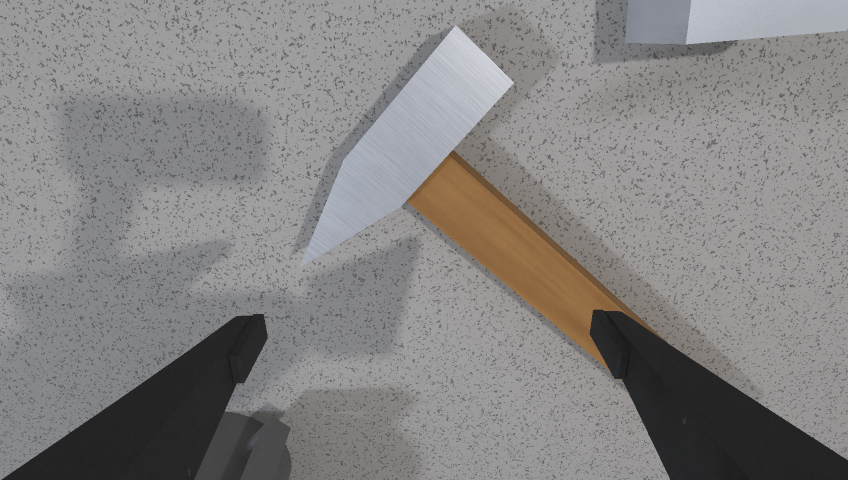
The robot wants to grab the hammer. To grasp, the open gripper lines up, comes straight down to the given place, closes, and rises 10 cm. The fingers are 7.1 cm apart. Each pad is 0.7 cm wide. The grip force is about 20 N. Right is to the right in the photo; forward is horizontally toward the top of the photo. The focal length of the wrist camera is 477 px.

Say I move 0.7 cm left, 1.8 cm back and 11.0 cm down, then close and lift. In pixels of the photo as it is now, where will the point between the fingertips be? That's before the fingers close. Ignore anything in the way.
(410, 222)

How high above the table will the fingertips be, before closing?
1.5 cm

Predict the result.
A finger hits the hammer on the way in.

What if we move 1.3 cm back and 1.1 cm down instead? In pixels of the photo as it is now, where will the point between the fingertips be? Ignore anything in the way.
(427, 343)

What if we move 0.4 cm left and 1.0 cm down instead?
(413, 300)

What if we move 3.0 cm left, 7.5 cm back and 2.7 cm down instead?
(336, 472)

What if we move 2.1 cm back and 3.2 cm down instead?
(427, 322)

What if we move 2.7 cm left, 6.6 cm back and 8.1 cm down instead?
(363, 350)

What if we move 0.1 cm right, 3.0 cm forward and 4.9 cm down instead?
(432, 143)

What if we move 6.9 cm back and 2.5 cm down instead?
(425, 461)

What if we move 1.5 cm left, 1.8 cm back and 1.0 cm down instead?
(368, 360)
